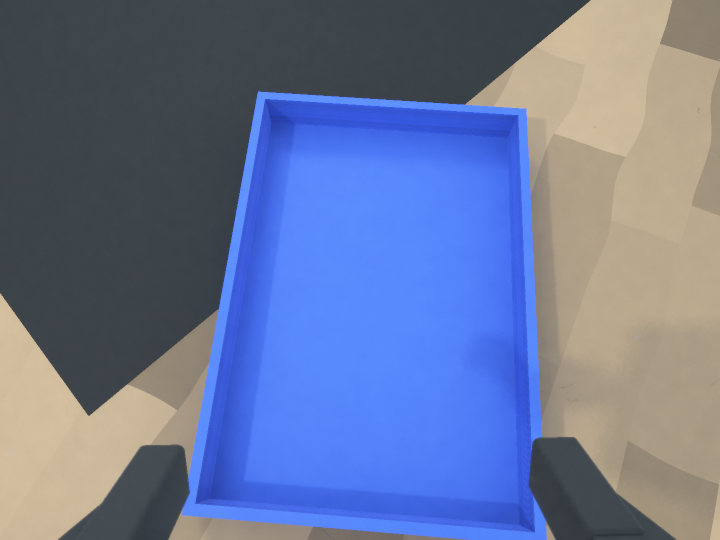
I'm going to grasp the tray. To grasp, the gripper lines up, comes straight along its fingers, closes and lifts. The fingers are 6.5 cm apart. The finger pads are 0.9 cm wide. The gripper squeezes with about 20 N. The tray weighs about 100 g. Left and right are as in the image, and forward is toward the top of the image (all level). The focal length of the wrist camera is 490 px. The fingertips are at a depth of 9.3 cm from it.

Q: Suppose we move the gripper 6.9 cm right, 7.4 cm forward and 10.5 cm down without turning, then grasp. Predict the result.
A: It's held firmly, and lifts cleanly.

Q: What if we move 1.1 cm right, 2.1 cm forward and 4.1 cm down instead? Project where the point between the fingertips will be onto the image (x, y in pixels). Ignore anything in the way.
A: [397, 379]

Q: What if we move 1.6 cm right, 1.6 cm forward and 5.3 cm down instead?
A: [410, 401]
